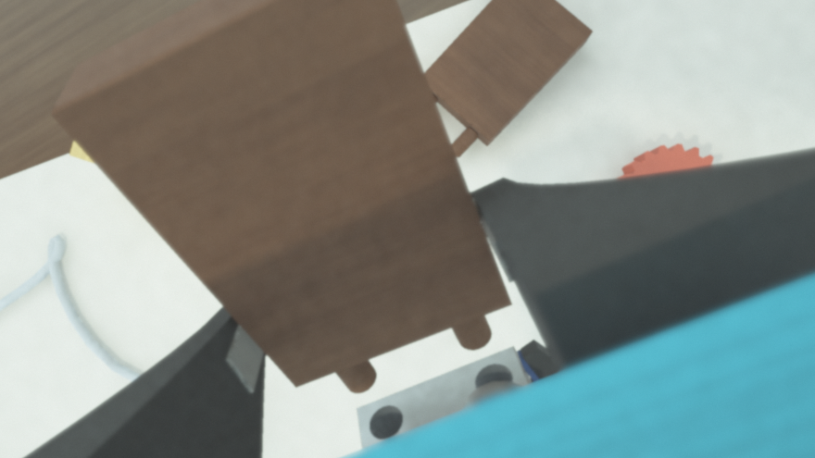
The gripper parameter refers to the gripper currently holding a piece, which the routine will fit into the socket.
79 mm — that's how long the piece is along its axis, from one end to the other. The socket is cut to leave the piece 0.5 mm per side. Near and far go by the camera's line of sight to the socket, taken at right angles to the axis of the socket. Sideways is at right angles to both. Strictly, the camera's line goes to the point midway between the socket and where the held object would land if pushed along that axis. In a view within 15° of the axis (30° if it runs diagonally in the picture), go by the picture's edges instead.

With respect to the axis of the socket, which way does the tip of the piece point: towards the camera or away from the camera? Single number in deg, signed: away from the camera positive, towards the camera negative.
2
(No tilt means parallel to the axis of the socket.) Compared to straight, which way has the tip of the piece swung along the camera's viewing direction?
Away from the camera
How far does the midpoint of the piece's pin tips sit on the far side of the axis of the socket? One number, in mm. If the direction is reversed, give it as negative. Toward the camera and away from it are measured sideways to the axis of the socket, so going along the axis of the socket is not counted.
2.7
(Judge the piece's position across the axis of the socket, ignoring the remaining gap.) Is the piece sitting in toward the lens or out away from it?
out
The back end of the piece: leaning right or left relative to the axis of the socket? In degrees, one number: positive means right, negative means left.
2
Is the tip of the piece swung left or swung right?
It's swung left.
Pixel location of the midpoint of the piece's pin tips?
(418, 359)
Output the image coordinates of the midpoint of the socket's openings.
(438, 401)
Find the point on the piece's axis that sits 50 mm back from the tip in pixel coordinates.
(311, 183)
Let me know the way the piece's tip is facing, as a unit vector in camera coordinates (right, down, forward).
[0.40, 0.67, 0.63]
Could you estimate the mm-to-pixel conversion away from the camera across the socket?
3.9
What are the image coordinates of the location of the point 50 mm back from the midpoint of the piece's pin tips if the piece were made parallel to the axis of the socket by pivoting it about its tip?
(298, 185)
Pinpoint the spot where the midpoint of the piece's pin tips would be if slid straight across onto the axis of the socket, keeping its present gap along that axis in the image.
(417, 372)
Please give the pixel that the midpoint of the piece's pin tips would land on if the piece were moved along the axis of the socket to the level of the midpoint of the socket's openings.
(438, 389)
